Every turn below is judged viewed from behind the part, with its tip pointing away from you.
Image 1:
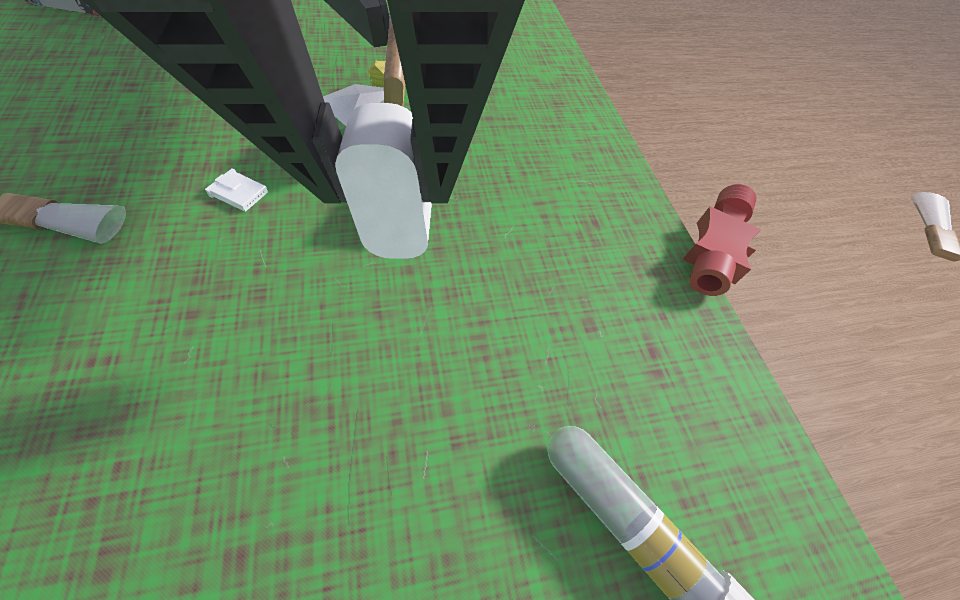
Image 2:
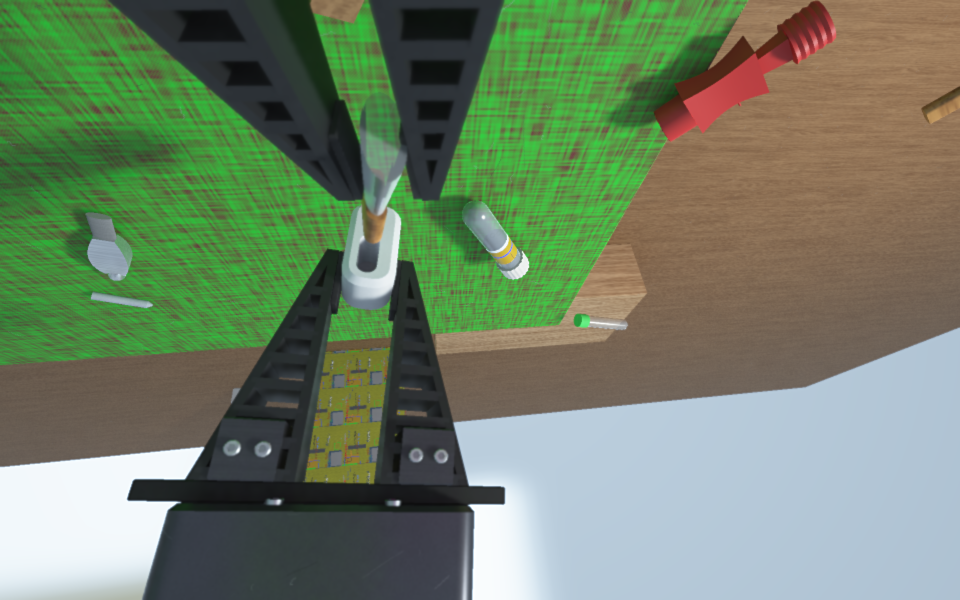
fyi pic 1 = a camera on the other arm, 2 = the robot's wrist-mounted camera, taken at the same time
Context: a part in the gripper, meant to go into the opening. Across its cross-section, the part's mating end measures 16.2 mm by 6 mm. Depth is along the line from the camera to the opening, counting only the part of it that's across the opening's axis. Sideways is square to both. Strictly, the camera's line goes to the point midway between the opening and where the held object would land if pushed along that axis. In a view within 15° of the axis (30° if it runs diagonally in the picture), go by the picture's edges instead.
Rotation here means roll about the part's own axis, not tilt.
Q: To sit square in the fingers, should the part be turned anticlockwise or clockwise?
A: Clockwise
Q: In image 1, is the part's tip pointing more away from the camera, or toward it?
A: Toward
